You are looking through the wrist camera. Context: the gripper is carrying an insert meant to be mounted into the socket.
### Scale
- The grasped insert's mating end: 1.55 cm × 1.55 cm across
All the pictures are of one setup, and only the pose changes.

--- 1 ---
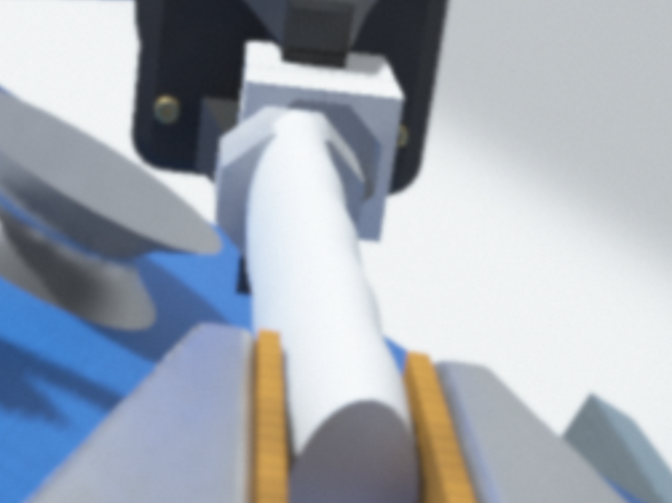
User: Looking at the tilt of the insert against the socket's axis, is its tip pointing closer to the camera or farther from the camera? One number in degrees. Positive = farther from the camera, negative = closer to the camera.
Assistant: -4
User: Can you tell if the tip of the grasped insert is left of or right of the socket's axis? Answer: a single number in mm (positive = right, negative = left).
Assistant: -3.9
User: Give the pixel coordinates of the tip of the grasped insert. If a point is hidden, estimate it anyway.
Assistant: x=283, y=169
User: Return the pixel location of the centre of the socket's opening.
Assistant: x=314, y=163
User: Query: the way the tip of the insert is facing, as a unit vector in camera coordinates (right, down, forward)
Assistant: [0.00, -0.31, 0.95]

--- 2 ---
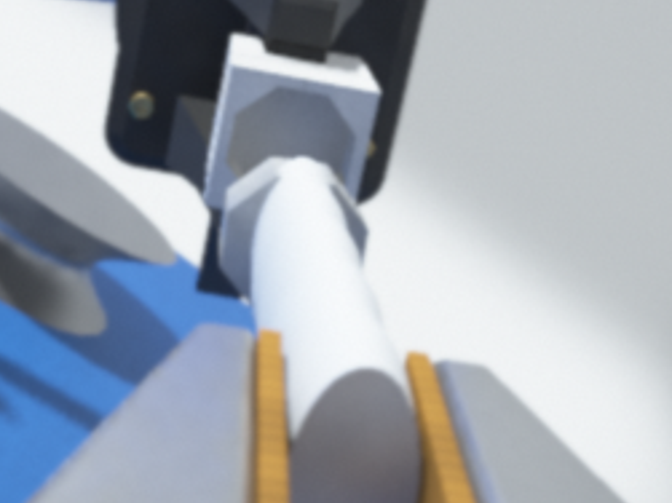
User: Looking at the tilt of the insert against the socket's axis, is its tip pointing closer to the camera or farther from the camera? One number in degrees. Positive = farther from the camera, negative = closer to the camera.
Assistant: +2
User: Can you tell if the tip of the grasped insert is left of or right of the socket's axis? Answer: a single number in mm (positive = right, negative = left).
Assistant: -1.7
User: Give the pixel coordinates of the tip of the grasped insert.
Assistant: x=288, y=222
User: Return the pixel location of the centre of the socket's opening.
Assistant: x=290, y=149
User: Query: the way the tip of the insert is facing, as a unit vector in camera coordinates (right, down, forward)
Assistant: [0.01, -0.18, 0.98]

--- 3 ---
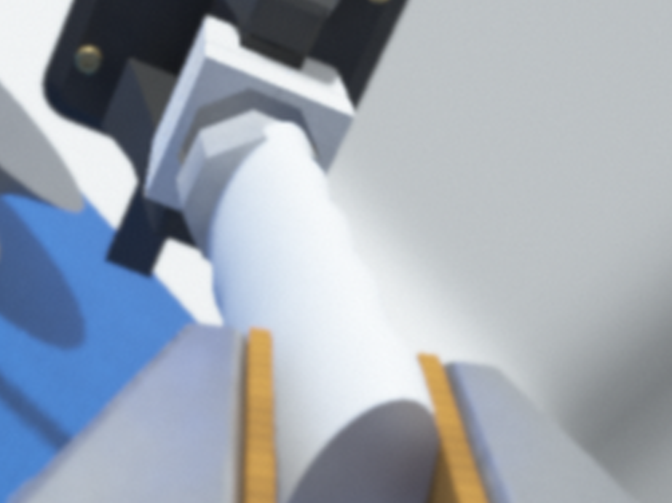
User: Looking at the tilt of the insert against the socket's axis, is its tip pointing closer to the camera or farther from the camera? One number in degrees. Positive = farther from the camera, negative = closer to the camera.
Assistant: -3
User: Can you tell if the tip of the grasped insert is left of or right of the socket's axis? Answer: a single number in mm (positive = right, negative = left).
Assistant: -0.2
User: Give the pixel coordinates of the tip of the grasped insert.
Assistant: x=248, y=176
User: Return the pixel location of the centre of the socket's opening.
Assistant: x=248, y=156
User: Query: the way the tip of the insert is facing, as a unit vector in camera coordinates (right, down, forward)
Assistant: [-0.08, -0.29, 0.95]

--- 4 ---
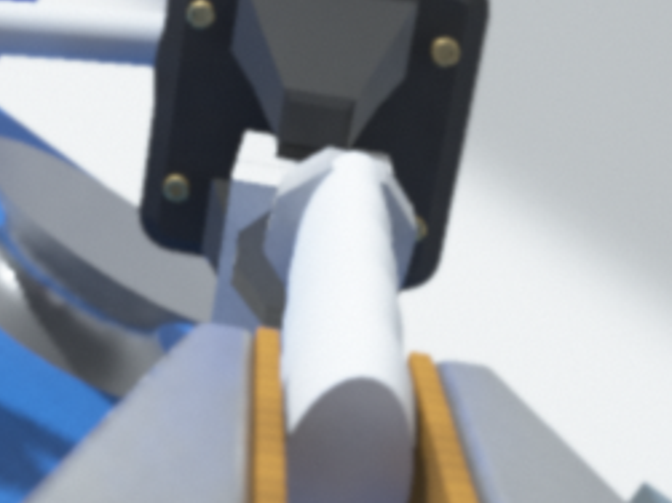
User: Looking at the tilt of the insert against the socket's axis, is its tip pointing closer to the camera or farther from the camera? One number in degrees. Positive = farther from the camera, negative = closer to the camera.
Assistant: 0
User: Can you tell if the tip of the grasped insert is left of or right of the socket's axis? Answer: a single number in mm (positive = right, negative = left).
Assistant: +4.3
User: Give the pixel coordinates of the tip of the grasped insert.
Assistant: x=339, y=214
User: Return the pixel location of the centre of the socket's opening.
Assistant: x=301, y=269
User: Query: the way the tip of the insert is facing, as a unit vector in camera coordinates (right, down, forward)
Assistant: [0.13, -0.20, 0.97]

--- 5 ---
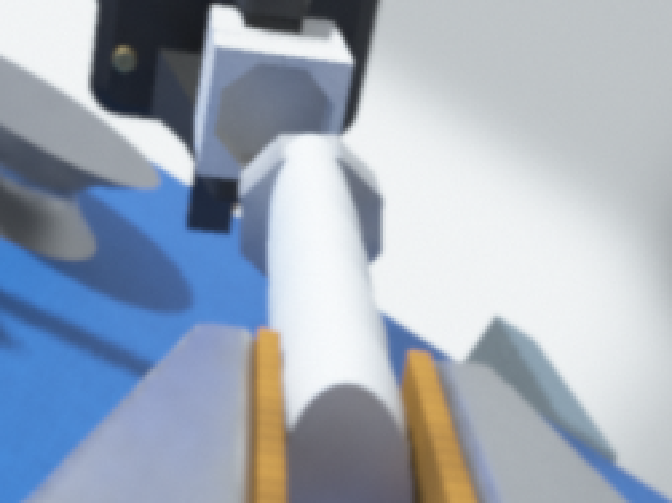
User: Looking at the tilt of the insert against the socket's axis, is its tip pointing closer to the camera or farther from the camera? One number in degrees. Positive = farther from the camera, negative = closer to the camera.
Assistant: +4
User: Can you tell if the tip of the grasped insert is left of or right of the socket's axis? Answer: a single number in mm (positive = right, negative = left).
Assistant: +1.8
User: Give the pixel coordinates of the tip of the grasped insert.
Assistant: x=307, y=196
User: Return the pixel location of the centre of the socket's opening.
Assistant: x=273, y=119
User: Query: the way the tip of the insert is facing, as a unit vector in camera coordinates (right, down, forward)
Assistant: [0.06, -0.24, 0.97]

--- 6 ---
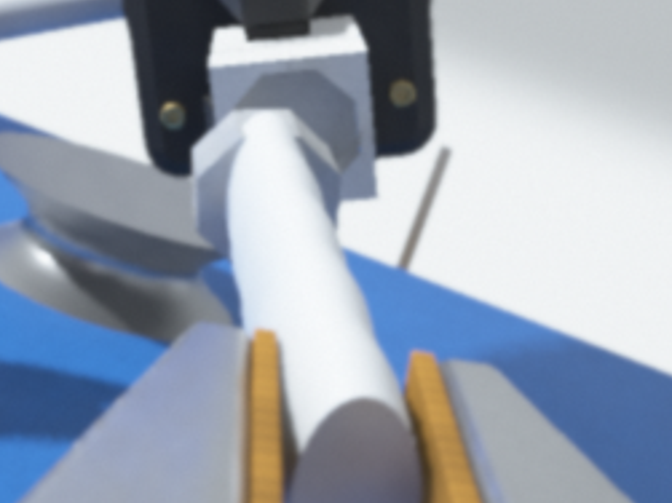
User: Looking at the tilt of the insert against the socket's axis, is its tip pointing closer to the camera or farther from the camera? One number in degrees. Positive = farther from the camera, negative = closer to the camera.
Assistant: -4
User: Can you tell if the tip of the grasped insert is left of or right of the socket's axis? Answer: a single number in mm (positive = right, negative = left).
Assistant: -4.5
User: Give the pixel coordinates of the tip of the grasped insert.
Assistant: x=259, y=170
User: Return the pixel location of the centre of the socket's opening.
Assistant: x=294, y=133
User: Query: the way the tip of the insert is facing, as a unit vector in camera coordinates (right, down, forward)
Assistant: [-0.05, -0.31, 0.95]

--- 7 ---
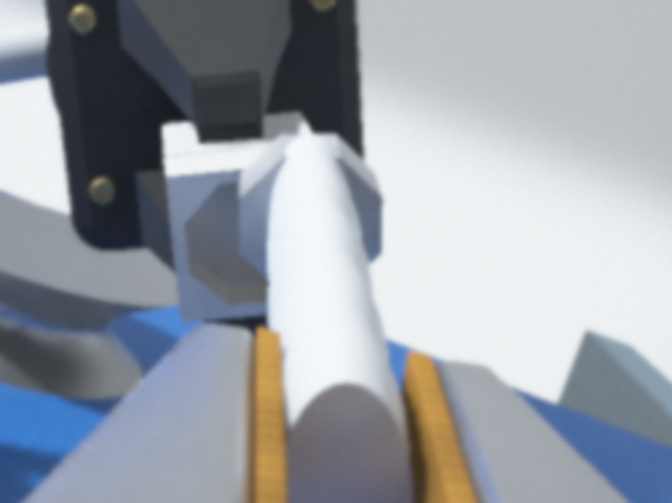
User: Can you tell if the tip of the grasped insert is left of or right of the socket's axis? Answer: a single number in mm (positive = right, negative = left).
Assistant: +8.1
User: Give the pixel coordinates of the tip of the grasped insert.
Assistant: x=307, y=196
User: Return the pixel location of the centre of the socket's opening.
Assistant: x=251, y=242
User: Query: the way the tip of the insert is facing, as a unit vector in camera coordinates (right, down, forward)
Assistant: [0.06, -0.24, 0.97]

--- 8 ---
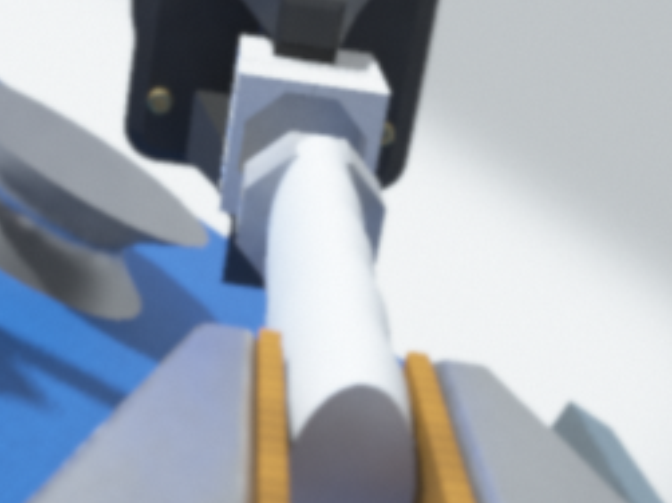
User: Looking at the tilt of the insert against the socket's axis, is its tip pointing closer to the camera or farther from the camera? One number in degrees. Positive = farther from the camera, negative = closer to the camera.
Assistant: 0
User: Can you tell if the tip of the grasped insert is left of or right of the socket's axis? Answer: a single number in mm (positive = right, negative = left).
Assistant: 0.0
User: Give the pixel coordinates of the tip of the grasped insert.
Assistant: x=307, y=196
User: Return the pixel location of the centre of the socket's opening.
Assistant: x=302, y=154
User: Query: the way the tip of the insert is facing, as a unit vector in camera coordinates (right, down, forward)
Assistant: [0.06, -0.24, 0.97]
